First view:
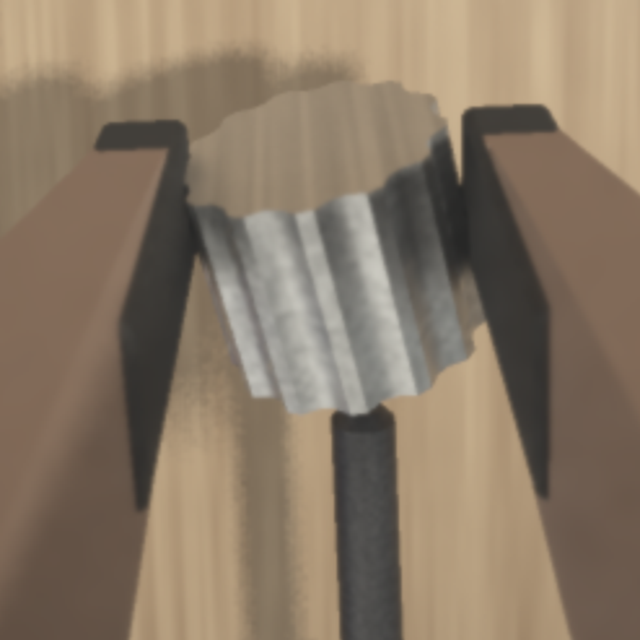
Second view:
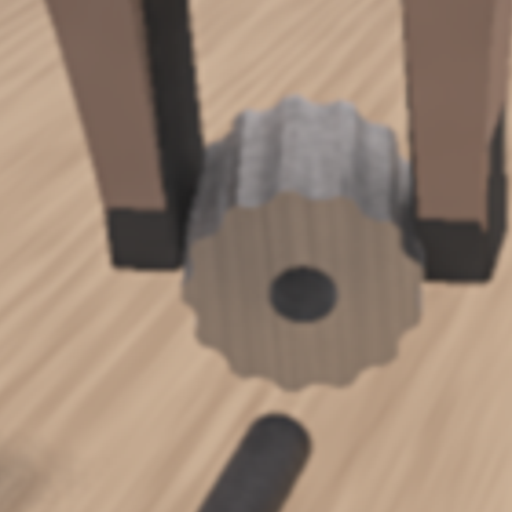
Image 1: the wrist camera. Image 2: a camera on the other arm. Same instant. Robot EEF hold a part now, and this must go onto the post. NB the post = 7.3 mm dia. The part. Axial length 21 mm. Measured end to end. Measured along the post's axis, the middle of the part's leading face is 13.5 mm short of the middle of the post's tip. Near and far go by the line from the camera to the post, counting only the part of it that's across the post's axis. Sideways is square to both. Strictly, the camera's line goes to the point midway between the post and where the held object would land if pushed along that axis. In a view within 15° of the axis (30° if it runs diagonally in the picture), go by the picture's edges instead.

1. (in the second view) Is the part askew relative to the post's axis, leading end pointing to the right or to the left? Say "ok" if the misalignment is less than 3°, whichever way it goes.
Right
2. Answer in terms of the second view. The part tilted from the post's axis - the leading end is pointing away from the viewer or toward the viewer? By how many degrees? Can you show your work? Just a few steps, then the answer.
Leading end at (303, 295)
20 mm back along its center line: (306, 200)
If it were straight, that would be at (342, 234)
The difference has a component of 13.6 px toward the viewer
At about 7.95 px/mm, that's 13.6 / 7.95 = 1.7 mm
Its back end leans asin(1.7 / 20) = 5° that way, so its leading end points away from the viewer
Answer: Away, 5°
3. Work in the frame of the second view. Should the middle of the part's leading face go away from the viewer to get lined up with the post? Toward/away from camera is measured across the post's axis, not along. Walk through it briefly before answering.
The second view: leading end at (303, 295), post at (281, 438)
The first view: leading end at (358, 327), post at (362, 406)
Let g be the gap along the axis, d the offset away from the second view's camera, and s the offset to the right in the second view
s ≈ -6.0 mm
In the second view it looks 14.6 mm out along the axis: 0.47 g - 0.88 d - 0.02 s = 14.6
In the first view it looks 7.5 mm out along the axis: 0.9 g + 0.36 d + 0.23 s = 7.5
Solving: g = 13.6 mm, d = -9.2 mm
Answer: Yes
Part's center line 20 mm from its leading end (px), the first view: (311, 153)
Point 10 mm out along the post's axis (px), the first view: (358, 319)
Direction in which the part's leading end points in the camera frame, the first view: [0.25, 0.91, 0.35]
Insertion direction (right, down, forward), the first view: [0.05, 0.99, 0.15]
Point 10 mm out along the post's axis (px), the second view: (303, 400)
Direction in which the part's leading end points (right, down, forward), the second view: [0.02, 0.59, -0.81]
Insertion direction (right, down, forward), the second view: [-0.19, 0.39, -0.90]
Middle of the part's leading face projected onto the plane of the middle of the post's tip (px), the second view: (273, 341)
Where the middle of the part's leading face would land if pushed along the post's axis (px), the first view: (363, 454)
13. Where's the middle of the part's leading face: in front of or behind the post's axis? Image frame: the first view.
In front
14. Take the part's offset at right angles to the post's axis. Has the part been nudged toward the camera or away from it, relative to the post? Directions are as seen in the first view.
Toward it
